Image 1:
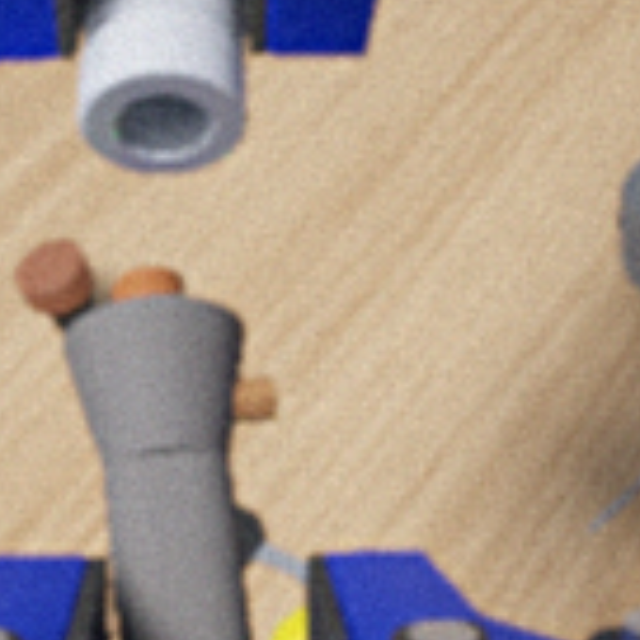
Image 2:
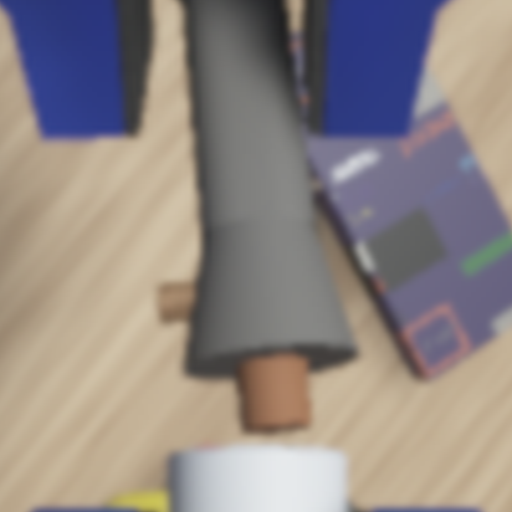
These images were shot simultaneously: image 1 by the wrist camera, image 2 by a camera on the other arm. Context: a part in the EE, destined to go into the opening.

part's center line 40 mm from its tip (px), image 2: x=240, y=63
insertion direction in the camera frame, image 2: [0.00, 0.99, -0.16]
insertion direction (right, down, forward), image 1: [-0.02, -0.90, 0.43]
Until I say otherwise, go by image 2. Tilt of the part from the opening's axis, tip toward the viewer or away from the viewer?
toward
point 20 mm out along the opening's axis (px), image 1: x=161, y=321
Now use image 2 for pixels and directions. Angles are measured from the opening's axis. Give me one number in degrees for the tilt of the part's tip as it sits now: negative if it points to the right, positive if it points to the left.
-5.4°
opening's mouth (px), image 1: x=163, y=127
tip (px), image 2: x=277, y=429
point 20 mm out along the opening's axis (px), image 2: x=255, y=221
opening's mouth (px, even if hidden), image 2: x=255, y=453
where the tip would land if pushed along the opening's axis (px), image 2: x=277, y=470
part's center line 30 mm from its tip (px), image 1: x=177, y=570
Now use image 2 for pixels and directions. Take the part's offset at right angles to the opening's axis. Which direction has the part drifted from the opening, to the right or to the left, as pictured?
It has drifted to the right.
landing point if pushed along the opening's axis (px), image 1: x=149, y=250
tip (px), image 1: x=149, y=283
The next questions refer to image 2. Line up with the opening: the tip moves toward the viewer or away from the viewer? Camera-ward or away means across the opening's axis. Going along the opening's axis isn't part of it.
toward
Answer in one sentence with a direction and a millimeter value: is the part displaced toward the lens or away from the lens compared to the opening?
It is displaced 19.5 mm away from the lens.
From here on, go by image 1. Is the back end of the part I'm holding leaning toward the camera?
No.
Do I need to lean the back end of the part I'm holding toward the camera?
Yes.
